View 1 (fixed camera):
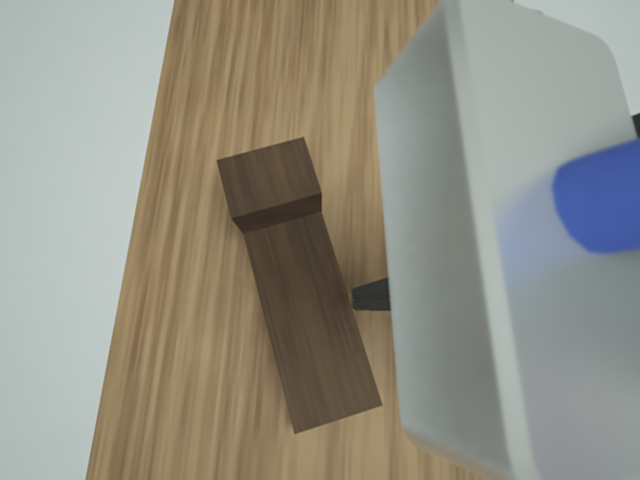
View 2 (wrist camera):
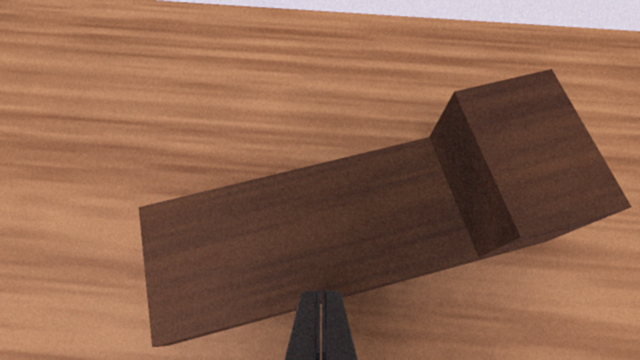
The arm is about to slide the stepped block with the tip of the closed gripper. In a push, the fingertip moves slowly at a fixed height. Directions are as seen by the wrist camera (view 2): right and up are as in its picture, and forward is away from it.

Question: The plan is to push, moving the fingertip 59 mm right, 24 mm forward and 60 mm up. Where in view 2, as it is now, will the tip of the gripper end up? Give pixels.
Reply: (494, 98)

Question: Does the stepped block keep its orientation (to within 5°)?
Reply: Yes
